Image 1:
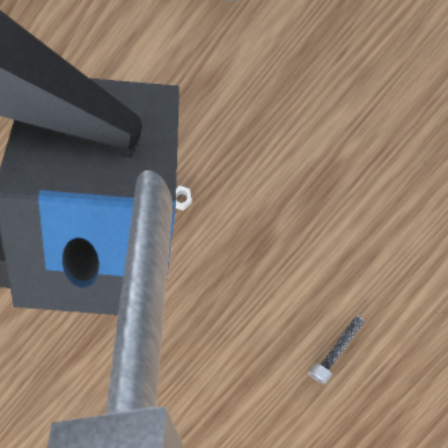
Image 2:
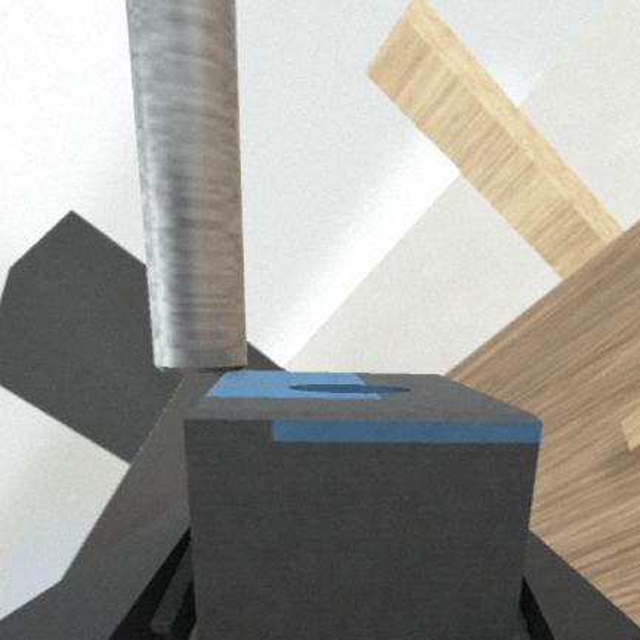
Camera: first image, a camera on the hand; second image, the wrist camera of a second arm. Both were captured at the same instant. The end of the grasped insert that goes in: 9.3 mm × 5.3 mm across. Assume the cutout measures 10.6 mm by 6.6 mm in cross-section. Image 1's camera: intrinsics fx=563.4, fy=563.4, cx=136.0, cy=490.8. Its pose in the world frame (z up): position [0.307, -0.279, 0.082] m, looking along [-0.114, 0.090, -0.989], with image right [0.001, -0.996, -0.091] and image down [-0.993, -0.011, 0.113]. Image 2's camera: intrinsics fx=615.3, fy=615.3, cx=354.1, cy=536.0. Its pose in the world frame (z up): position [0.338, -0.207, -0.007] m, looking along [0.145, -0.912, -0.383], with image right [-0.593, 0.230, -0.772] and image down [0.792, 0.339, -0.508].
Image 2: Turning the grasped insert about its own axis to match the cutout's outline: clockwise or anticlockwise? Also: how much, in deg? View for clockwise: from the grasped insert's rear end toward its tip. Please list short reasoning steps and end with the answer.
Across its tip, its midline runs from [162, 371] to [240, 369]
Matched to the cutout, that would run from [162, 369] to [242, 371]
So it's rolled about 22° anticlockwise
=> clockwise, 22°
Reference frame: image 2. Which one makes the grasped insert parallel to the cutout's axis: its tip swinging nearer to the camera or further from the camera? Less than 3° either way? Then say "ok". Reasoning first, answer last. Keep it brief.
Tip at [202, 370]
20 mm back along its center line: [189, 141]
If it were straight, that would be at [190, 142]
The difference has a component of 1.8 px nearer to the camera
At about 3.1 px/mm, that's 1.8 / 3.1 = 0.6 mm
Its rear end leans asin(0.6 / 20) = 2° that way, so its tip points further from the camera
=> ok
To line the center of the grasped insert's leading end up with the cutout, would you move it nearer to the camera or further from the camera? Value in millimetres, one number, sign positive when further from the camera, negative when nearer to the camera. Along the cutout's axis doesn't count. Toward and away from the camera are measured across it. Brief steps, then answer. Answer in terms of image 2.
Image 2: tip at [202, 370], cutout at [349, 388]
Image 1: tip at [154, 196], cutout at [80, 263]
Let g be the gap along the axis, d the offset away from image 2's camera, and s the offset to the right in image 2
s ≈ -13.6 mm
In image 2 it looks 1.4 mm out along the axis: 0.99 g + 0.11 d + 0.01 s = 1.4
In image 1 it looks 9.7 mm across the axis (right is positive): 0.98 d + 0.18 s = 9.7
Solving: g = 0.2 mm, d = 12.4 mm
=> -12.4
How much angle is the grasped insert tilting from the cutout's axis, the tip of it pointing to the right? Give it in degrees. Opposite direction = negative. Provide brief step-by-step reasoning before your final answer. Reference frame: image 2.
Tip at [202, 370]
20 mm back along its center line: [189, 141]
If it were straight, that would be at [190, 142]
The difference has a component of 0.4 px to the right
At about 11.38 px/mm, that's 0.4 / 11.38 = 0.0 mm
Its rear end leans asin(0.0 / 20) = 0° that way
=> 0
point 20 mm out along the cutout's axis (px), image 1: [68, 347]
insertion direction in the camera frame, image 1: [0.05, -0.87, 0.49]
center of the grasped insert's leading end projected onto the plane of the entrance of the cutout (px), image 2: [202, 372]
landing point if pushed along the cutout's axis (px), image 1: [154, 195]
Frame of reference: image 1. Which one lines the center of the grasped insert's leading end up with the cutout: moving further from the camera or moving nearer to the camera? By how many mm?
further, 14.8 mm
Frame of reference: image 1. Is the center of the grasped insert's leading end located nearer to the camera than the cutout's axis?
yes
